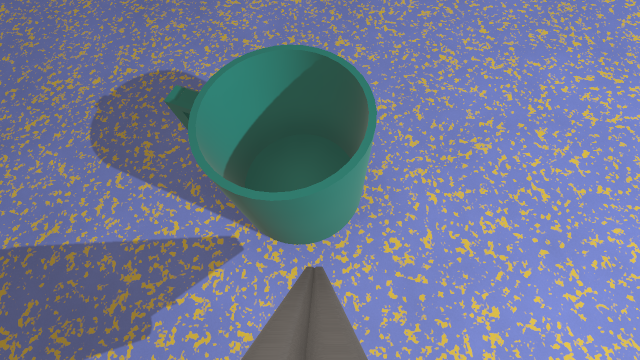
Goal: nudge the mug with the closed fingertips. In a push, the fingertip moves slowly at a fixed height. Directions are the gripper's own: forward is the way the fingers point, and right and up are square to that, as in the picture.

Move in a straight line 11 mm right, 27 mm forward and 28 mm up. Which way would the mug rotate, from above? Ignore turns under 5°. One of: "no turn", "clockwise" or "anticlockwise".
anticlockwise

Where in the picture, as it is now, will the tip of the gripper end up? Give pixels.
(334, 196)

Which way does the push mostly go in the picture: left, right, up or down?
up

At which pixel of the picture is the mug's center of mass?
(286, 158)
